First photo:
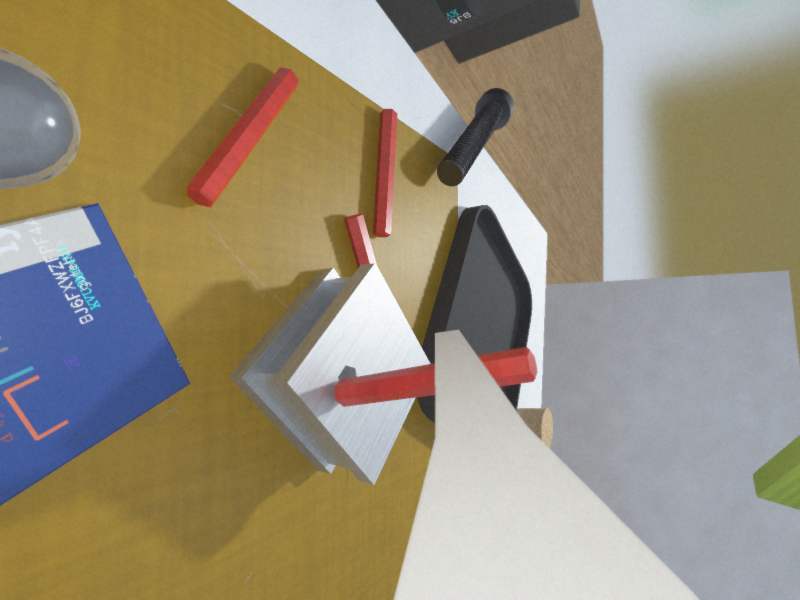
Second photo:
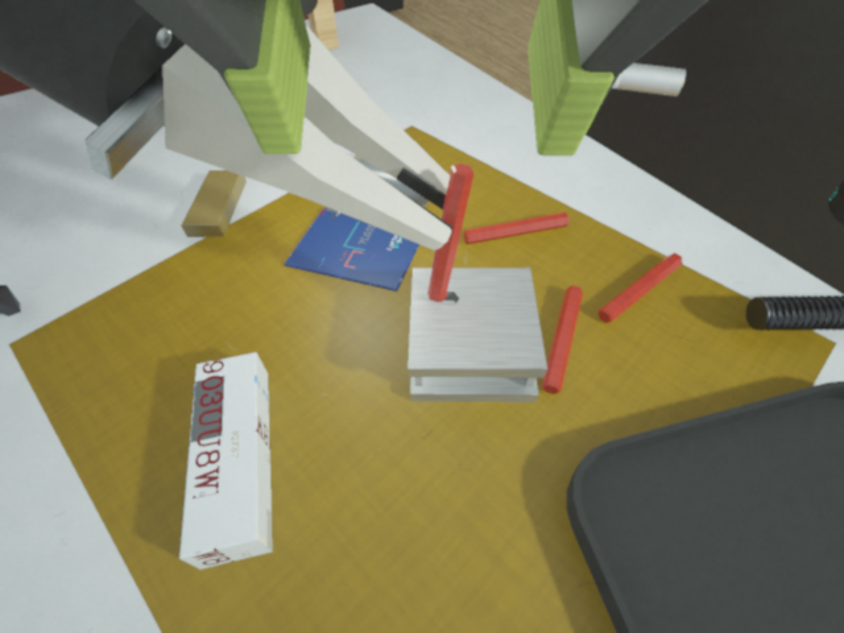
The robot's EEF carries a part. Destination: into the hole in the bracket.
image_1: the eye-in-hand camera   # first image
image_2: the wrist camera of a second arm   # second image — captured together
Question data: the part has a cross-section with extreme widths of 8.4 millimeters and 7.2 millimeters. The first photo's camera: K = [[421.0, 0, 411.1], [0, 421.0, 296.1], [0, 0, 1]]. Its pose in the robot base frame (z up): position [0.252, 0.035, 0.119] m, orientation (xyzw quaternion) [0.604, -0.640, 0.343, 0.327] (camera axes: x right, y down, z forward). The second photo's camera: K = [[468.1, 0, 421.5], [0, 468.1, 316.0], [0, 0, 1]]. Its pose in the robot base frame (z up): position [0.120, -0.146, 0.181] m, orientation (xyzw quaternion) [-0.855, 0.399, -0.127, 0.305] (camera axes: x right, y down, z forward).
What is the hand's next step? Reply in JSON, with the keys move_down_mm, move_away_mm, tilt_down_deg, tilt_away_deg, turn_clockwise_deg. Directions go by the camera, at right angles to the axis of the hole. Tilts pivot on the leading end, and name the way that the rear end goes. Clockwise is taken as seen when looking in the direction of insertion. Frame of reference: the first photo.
{"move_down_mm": -4.4, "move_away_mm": 3.3, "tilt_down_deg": 11, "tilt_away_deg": 0, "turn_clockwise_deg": -19}
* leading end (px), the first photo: (341, 393)
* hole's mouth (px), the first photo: (348, 379)
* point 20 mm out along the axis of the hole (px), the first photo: (399, 384)
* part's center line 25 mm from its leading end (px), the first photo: (408, 383)
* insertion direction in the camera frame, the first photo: [-0.83, 0.04, 0.55]
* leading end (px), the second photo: (436, 297)
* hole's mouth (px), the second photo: (448, 298)
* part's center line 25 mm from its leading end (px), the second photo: (445, 251)
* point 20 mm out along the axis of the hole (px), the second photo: (449, 266)
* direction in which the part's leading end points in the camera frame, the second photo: [-0.13, 0.70, 0.70]
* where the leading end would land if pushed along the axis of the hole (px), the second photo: (436, 298)
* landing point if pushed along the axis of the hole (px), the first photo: (339, 393)
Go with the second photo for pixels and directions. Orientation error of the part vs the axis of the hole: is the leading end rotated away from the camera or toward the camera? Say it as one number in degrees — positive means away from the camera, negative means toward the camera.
-7
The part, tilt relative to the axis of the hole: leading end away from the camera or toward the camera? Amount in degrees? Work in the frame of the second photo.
7° toward
